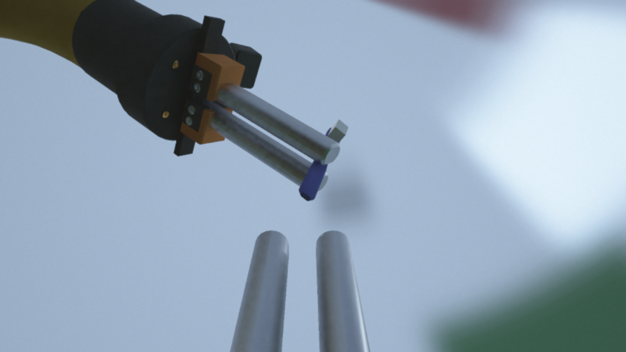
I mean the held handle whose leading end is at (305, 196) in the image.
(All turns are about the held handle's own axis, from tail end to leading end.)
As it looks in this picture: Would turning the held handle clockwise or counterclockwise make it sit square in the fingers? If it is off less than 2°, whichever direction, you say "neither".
Counterclockwise

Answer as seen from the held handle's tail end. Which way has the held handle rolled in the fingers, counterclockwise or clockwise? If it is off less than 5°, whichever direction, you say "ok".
Counterclockwise

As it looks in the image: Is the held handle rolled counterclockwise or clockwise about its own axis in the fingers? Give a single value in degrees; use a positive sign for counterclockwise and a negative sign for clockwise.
-17
